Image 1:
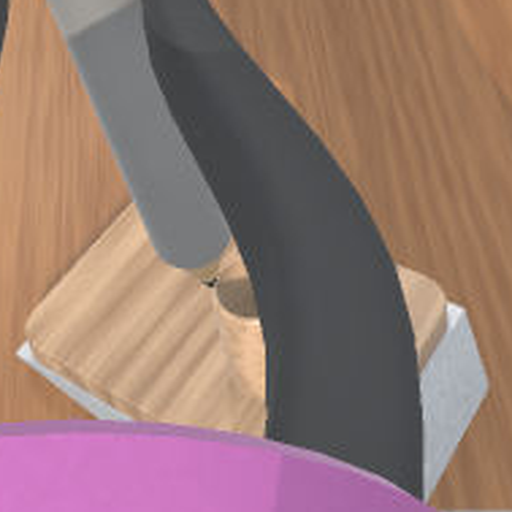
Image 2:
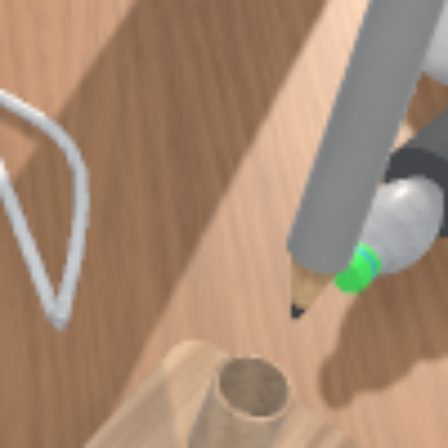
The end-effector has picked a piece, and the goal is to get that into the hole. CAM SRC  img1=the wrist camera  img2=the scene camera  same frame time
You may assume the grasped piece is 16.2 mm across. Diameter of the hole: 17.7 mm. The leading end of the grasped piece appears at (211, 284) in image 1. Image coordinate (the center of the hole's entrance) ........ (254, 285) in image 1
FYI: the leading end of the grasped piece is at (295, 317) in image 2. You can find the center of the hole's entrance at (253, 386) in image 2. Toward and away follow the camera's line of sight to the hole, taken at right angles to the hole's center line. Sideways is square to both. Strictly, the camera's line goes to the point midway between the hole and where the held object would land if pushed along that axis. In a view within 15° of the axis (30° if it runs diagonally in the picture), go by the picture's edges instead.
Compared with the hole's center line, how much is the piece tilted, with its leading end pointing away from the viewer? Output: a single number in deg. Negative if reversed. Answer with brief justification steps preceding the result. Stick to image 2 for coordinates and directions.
If it were straight, the piece would be seen about 41° from end-on
It's seen about 53° from end-on
Its rear end leans 53 - 41 = 12° away from the viewer, so its leading end points toward the viewer
Answer: -12
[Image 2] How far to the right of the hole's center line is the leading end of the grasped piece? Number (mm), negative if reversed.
2.7
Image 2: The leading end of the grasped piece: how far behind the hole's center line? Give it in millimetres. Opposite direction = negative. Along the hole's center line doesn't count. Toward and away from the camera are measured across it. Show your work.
Image 2: leading end at (295, 317), hole at (253, 386)
Image 1: leading end at (211, 284), hole at (254, 285)
Let g be the gap along the axis, d the offset away from image 2's camera, and s the offset to the right in image 2
s ≈ 2.7 mm
In image 2 it looks 19.1 mm out along the axis: 0.64 g + 0.77 d = 19.1
In image 1 it looks 1.9 mm out along the axis: 0.66 g - 0.66 d + 0.37 s = 1.9
Solving: g = 14.3 mm, d = 12.9 mm
Answer: 12.9
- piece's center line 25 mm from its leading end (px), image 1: (186, 219)
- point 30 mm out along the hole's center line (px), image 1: (232, 187)
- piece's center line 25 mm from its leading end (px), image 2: (323, 237)
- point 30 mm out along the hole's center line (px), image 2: (285, 310)
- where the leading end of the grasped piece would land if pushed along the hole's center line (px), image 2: (280, 353)
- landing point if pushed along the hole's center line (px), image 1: (222, 330)
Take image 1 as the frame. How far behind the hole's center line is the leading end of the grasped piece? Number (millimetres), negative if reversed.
-9.8
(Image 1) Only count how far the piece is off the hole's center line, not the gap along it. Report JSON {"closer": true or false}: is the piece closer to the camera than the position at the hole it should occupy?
{"closer": true}
